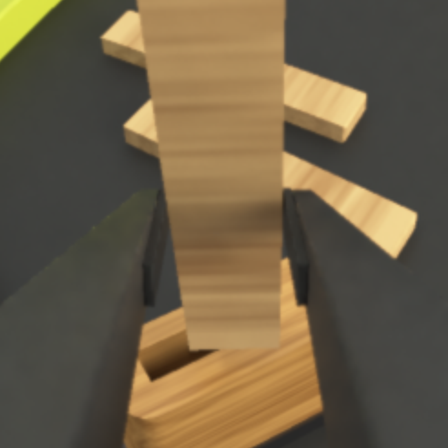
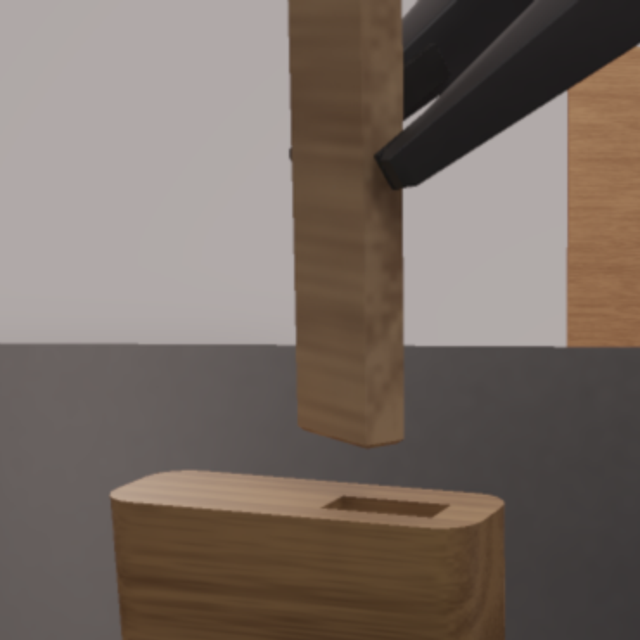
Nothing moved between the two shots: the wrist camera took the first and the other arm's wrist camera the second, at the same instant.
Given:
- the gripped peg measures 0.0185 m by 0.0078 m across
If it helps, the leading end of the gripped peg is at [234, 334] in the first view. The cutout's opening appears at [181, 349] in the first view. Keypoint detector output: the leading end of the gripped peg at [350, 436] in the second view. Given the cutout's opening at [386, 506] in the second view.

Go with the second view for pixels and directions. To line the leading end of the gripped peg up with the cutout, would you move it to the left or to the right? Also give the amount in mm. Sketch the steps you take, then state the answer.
Tip at [350, 436], cutout at [386, 506]
Gap along the axis ≈ 9.3 mm
Pushed straight in, it lands at [352, 491]
Its miss has a component of 33.4 px to the left
Scale that way ≈ 6.21 px/mm
Offset = 33.4 / 6.21 = 5.4 mm
=> Right, 5.4 mm

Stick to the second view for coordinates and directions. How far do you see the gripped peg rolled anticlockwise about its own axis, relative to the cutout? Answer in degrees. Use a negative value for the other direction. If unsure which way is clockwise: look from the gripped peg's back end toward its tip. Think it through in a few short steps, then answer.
Across its tip, its midline runs from [334, 439] to [365, 434]
Matched to the cutout, that would run from [342, 440] to [358, 433]
So it's rolled about 29° clockwise
=> -29

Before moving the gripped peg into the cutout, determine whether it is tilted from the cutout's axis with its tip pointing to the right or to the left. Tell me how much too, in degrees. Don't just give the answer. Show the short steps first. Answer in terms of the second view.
Tip at [350, 436]
50 mm back along its center line: [345, 124]
If it were straight, that would be at [338, 124]
The difference has a component of 7.3 px to the right
At about 6.53 px/mm, that's 7.3 / 6.53 = 1.1 mm
Its back end leans asin(1.1 / 50) = 1° that way, so its tip points to the left
=> Left, 1°

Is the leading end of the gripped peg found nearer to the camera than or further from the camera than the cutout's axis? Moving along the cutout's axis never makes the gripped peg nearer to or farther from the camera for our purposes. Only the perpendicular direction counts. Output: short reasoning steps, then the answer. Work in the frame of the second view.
The second view: tip at [350, 436], cutout at [386, 506]
The first view: tip at [234, 334], cutout at [181, 349]
Let g be the gap along the axis, d the offset away from the second view's camera, and s the offset to the right in the second view
s ≈ -5.4 mm
In the second view it looks 11.7 mm out along the axis: 0.97 g + 0.26 d = 11.7
In the first view it looks 1.6 mm out along the axis: 0.5 g - 0.61 d - 0.62 s = 1.6
Solving: g = 9.3 mm, d = 10.5 mm
=> Further

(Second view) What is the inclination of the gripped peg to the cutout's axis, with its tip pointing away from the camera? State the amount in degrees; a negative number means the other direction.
1
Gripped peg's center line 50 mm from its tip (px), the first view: [224, 178]
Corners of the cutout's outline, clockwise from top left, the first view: [134, 352], [211, 316], [229, 345], [151, 382]
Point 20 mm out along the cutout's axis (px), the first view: [175, 299]
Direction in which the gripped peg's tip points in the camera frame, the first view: [0.04, 0.61, 0.79]
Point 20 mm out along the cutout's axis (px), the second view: [382, 383]
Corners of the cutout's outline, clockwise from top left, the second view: [319, 508], [342, 495], [451, 504], [432, 518]
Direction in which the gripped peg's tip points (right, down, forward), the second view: [-0.04, 0.96, 0.27]
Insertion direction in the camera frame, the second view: [-0.02, 0.96, 0.27]
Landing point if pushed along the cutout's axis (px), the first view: [235, 356]

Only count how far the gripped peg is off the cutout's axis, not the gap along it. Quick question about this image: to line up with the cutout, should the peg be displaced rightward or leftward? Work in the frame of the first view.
It should be displaced leftward.

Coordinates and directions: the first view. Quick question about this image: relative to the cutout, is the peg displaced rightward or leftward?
It's displaced rightward.
